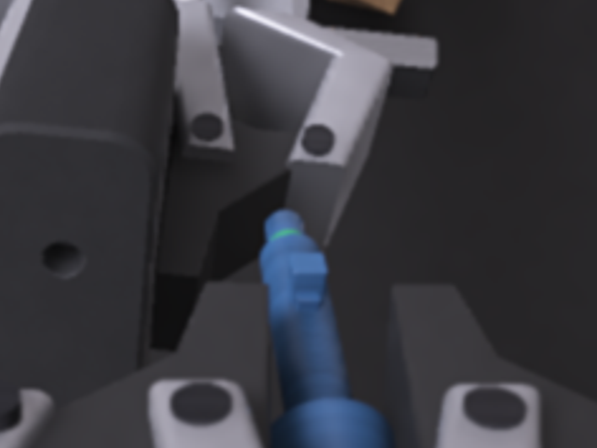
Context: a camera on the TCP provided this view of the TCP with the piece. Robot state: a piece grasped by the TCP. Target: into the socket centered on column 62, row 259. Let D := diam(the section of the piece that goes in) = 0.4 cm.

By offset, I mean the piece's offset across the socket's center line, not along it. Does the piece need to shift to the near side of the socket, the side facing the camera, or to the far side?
far
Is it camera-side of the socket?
Yes.
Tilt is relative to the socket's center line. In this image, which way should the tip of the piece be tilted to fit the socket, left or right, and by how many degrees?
Right, 5.3 degrees
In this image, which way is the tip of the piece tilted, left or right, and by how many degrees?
Left, 5.3 degrees
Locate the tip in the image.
[284, 225]
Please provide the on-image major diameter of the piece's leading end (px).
37 px
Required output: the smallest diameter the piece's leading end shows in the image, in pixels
31 px
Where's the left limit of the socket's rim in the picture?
[42, 257]
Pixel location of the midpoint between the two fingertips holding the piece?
[326, 381]
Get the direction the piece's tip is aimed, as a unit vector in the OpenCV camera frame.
[-0.07, -0.54, 0.84]
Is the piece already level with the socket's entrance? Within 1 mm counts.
Yes
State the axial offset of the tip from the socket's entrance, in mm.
0.3 mm
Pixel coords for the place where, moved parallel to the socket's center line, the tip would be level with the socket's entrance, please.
[284, 223]
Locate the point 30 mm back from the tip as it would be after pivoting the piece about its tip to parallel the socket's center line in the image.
[288, 417]
